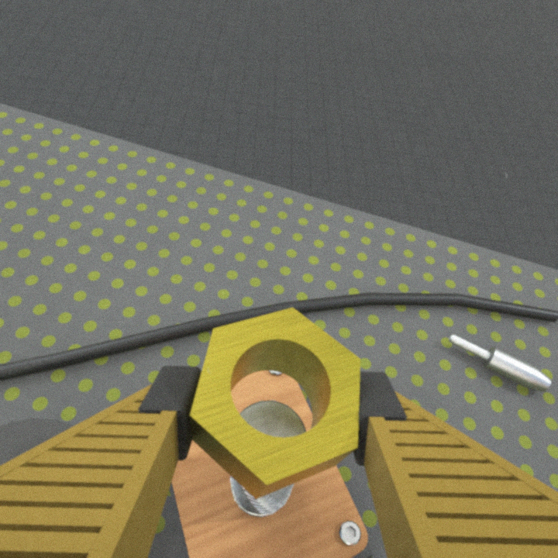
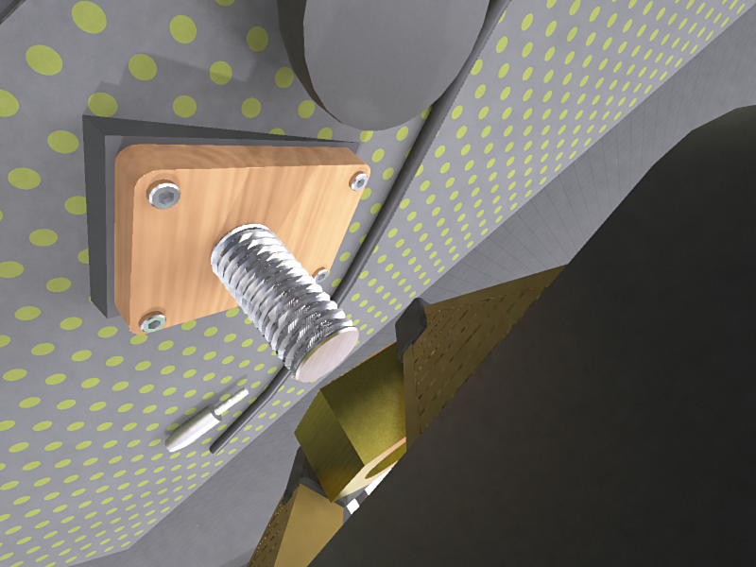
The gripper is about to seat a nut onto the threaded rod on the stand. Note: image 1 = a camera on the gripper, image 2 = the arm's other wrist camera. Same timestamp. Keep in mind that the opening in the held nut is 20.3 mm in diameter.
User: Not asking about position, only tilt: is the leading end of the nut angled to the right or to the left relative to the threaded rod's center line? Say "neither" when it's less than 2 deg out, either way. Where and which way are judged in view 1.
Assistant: Left
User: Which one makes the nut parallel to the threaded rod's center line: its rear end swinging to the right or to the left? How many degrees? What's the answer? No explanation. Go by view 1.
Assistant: Left, 5 deg
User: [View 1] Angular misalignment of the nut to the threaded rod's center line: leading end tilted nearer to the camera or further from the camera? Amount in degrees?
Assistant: Further, 4 deg
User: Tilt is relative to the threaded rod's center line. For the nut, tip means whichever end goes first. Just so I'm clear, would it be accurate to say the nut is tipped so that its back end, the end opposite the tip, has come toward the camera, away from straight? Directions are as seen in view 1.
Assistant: Yes
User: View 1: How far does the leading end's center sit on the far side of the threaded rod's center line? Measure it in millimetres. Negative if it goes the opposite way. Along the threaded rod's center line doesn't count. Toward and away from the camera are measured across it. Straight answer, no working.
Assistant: 2
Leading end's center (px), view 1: (269, 411)
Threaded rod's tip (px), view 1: (269, 436)
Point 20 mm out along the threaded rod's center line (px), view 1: (274, 401)
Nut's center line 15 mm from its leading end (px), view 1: (279, 388)
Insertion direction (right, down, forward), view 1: [-0.08, 0.64, 0.76]
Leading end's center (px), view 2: (362, 387)
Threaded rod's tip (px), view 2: (329, 356)
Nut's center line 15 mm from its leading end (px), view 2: (398, 442)
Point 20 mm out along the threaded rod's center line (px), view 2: (382, 420)
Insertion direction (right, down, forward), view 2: [-0.64, -0.66, 0.39]
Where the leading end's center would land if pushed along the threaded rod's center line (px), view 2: (334, 354)
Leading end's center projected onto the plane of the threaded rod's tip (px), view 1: (266, 429)
